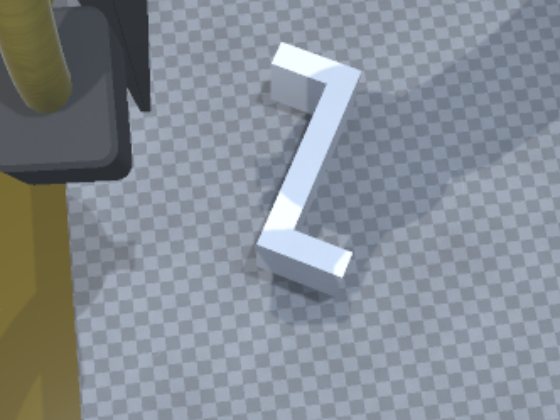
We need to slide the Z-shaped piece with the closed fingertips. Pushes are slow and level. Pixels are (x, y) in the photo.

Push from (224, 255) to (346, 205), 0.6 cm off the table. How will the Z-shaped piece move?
It slides, and turns counterclockwise by about 35° (seen from above).
